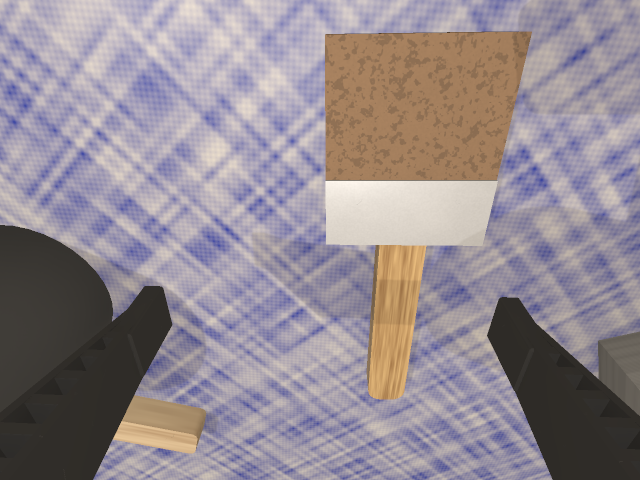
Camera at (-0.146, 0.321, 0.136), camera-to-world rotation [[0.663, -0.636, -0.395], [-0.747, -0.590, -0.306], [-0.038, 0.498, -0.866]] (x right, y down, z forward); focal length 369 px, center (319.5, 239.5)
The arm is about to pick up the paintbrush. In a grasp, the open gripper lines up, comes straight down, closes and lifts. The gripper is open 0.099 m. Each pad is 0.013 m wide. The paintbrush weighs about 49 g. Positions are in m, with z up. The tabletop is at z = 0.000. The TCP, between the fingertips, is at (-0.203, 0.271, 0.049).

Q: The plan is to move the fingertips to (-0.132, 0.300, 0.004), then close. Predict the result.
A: It's held firmly, and lifts cleanly.
